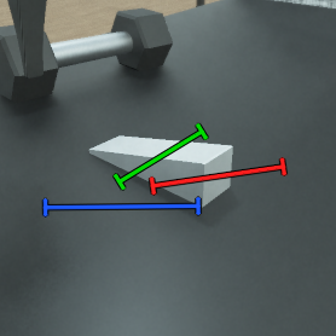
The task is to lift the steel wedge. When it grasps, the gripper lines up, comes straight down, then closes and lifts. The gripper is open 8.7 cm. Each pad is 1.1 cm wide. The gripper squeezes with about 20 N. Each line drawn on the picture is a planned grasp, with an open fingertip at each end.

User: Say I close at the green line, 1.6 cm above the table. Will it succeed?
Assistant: Yes.
